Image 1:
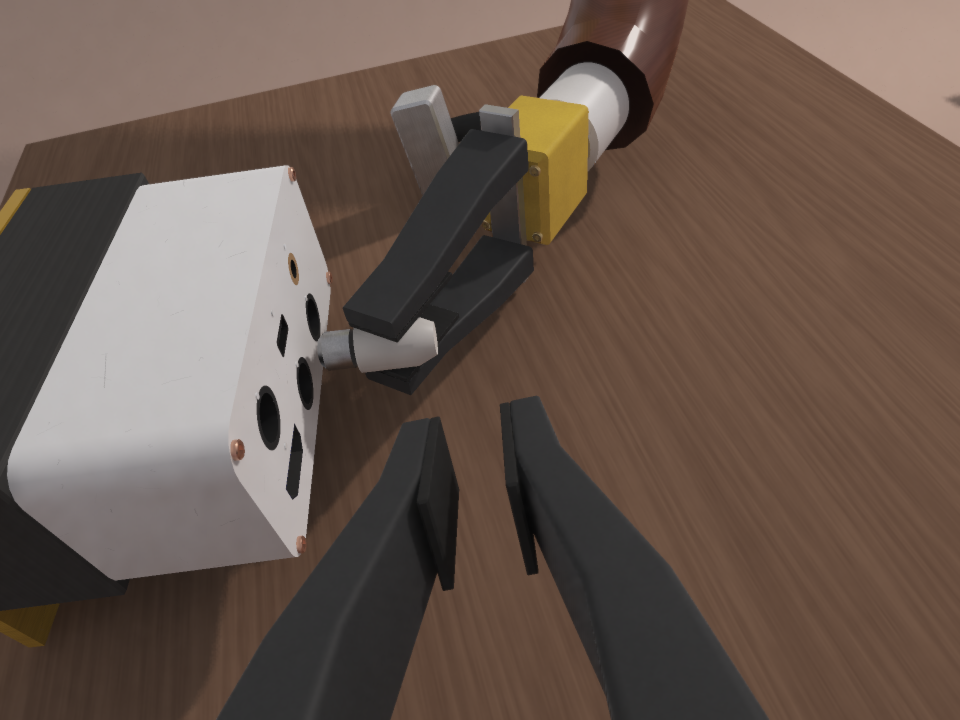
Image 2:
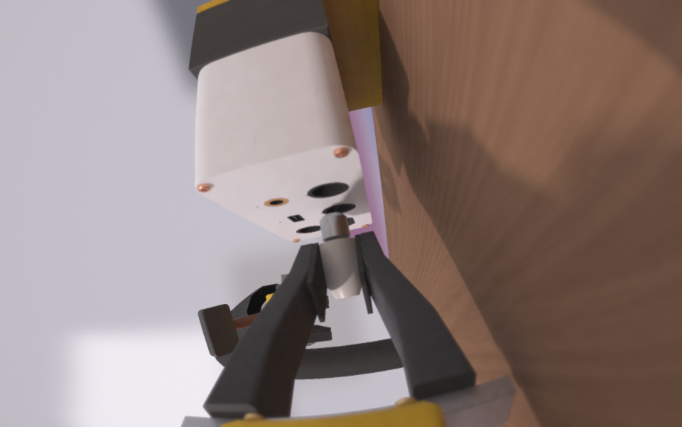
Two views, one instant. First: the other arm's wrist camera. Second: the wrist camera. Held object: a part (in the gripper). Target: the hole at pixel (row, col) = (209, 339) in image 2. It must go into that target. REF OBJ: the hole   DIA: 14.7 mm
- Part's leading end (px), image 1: (321, 352)
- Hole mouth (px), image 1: (305, 383)
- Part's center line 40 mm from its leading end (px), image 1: (430, 338)
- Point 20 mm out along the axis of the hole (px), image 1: (361, 375)
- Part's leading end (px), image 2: (332, 215)
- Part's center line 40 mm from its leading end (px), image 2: (347, 293)
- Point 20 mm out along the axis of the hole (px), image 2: (345, 244)
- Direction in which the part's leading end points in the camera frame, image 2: [-0.18, -0.95, 0.24]
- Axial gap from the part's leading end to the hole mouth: 5.7 mm
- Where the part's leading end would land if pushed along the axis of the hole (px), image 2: (330, 204)
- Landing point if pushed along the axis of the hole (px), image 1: (305, 354)
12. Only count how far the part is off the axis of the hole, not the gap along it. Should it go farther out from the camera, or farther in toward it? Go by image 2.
Farther out from the camera, 11.3 mm.
